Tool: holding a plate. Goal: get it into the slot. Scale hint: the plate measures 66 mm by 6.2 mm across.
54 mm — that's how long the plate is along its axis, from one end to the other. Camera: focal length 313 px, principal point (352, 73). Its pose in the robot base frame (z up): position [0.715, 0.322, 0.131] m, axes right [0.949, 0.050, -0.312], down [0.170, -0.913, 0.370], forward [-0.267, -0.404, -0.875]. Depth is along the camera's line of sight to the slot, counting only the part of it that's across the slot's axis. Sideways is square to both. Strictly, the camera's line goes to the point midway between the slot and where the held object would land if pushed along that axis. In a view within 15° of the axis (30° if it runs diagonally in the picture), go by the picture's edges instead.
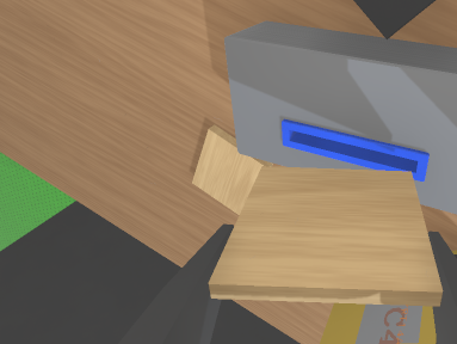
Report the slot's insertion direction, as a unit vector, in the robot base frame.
[0.00, 0.00, -1.00]
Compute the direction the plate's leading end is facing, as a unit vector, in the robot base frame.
[-0.30, -0.07, -0.95]
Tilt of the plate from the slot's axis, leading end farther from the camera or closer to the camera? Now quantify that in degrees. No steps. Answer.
10° farther
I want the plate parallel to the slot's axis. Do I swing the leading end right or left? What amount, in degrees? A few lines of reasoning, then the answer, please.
Leading end at (336, 174)
50 mm back along its center line: (326, 283)
If it were straight, that would be at (278, 281)
The difference has a component of 43.2 px right
At about 3.39 px/mm, that's 43.2 / 3.39 = 12.7 mm
Its tail end leans asin(12.7 / 50) = 15° that way, so its leading end points left
=> 15° right
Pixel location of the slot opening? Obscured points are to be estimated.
(349, 150)
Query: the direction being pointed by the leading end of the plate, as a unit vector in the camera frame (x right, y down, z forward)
[0.01, -0.34, 0.94]
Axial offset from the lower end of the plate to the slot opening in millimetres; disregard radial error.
18.1 mm
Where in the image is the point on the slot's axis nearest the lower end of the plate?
(336, 174)
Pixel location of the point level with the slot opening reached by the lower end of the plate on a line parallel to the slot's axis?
(349, 150)
